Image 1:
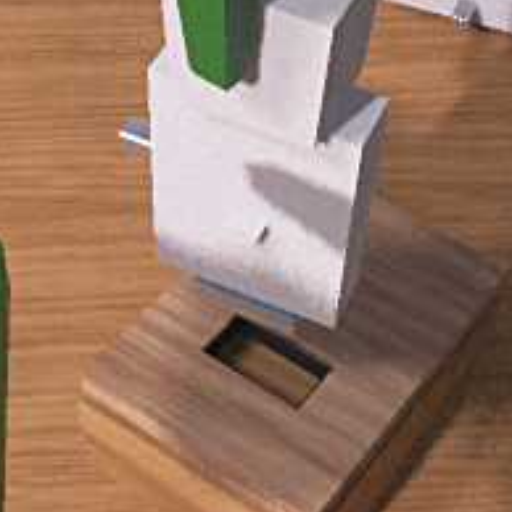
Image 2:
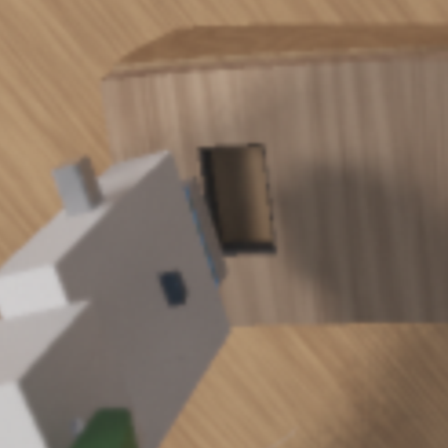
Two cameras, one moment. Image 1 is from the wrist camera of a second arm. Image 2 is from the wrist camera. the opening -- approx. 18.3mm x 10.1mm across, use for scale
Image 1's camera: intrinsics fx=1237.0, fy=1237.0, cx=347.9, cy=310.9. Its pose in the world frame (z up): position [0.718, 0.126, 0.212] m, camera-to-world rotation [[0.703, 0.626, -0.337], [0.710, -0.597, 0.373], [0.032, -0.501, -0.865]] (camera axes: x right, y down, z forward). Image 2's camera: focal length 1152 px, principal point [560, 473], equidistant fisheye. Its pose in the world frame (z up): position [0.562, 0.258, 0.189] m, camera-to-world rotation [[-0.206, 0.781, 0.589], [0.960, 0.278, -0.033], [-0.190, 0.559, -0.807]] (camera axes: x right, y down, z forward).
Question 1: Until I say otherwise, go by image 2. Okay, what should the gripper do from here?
Tilt the held insert's tail end 4° to the right, pivoting on its tip. Turn it 11° clockwise, as seen from its tail end. Move the held insert 0.30 cm to the right and 0.22 cm toward the bottom of the picture. Then slide it straight in.
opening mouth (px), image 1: [268, 358]
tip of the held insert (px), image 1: [255, 300]
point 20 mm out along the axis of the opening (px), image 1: [279, 280]
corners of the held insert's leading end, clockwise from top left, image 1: [221, 266], [309, 300], [290, 335], [200, 300]
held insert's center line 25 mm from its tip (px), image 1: [262, 193]
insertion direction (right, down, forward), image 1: [-0.14, 0.63, 0.77]
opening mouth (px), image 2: [237, 201]
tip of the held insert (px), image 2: [190, 228]
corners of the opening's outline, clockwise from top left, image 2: [201, 150], [261, 146], [273, 251], [215, 253]
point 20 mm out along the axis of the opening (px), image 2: [204, 251]
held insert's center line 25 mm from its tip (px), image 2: [128, 303]
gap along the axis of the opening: 1.63 cm
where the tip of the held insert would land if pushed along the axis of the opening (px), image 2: [218, 189]
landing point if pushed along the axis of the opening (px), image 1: [247, 363]

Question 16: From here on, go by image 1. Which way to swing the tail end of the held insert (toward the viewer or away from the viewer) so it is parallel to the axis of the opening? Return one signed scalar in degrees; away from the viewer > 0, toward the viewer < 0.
3

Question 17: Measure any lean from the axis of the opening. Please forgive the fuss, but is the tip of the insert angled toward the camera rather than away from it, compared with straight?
No
